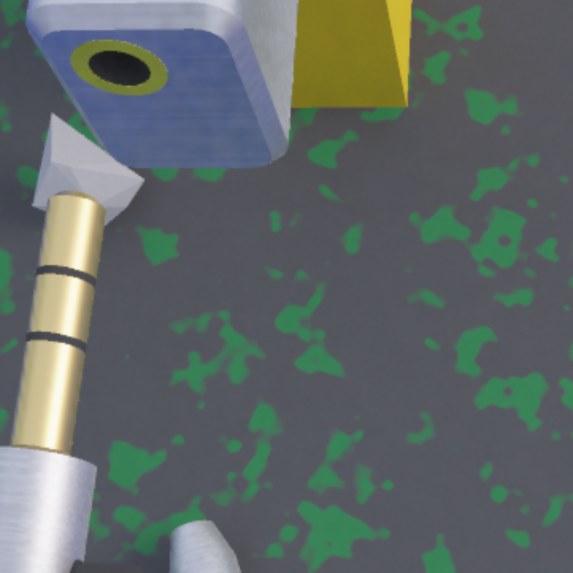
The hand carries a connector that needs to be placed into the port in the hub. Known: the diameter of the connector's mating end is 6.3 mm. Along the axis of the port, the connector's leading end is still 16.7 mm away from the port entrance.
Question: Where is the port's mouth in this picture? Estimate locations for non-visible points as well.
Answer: (119, 68)

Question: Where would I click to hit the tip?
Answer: (78, 198)

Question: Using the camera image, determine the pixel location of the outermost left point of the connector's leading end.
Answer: (57, 194)

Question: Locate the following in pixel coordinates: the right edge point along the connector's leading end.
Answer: (98, 202)

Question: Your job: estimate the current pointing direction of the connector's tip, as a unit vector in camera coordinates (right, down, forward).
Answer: [0.10, -0.98, 0.15]

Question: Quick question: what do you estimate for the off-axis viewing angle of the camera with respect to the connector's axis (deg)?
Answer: 70°

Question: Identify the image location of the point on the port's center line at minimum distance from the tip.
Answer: (105, 199)

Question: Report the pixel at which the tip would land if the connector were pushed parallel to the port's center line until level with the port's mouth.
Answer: (92, 67)

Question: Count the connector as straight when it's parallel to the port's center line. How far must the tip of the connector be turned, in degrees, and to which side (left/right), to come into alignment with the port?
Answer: 2 degrees, left

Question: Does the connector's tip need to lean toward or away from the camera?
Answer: It needs to lean away from the camera.

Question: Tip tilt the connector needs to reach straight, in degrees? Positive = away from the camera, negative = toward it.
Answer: +7°

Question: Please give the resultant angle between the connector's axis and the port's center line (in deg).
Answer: 7°
